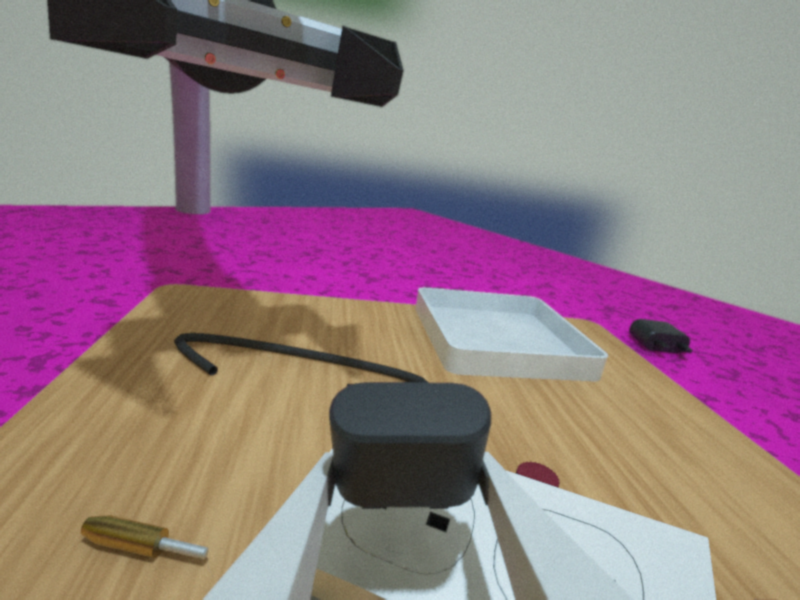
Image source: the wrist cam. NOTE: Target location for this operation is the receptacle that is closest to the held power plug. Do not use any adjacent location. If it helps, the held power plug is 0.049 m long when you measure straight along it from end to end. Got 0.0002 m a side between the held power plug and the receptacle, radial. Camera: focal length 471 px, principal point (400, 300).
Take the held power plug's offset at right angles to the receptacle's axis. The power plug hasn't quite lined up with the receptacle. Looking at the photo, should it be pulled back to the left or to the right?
It should be pulled back to the right.

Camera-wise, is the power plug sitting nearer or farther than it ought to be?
nearer

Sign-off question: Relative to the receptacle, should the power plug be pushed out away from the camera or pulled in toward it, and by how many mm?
Out away from the camera, 3.8 mm

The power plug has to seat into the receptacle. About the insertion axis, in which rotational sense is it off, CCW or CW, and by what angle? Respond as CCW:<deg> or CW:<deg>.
CCW:22

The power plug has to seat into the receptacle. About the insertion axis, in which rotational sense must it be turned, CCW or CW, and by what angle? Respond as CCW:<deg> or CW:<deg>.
CW:22

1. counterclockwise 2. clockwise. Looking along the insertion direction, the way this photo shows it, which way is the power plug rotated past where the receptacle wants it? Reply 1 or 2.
1
